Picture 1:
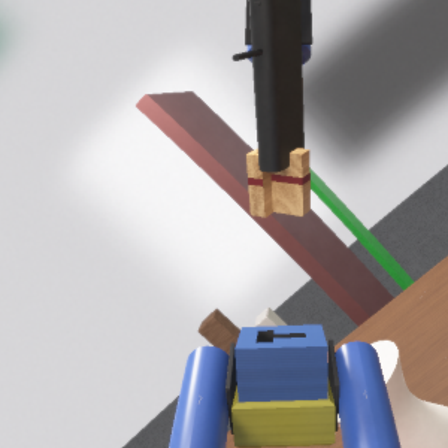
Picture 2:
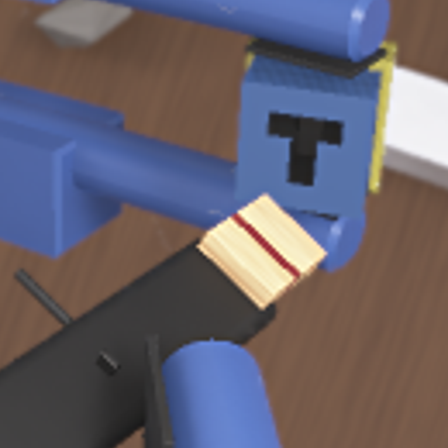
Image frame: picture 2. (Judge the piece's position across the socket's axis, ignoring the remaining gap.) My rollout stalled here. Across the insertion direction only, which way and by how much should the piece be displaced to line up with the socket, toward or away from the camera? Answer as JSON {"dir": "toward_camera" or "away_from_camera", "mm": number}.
{"dir": "toward_camera", "mm": 1.5}

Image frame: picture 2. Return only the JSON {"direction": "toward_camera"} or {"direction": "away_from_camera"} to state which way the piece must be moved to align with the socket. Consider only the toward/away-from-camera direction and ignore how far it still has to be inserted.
{"direction": "toward_camera"}

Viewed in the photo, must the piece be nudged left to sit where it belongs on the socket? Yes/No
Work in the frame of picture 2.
Yes

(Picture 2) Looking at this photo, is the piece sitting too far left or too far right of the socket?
It's sitting too far right.

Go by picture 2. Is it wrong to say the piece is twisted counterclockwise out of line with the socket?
Yes

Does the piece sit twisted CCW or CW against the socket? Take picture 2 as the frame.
It sits twisted 28.3° CW.

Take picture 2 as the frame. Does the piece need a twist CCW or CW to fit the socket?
It needs a 28.3° twist CCW.

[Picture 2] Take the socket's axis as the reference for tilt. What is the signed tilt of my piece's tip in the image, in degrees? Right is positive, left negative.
20.7°

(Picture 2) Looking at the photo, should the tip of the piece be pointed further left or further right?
It should be pointed further left.

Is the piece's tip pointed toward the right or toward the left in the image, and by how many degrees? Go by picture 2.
Toward the right, 20.7°
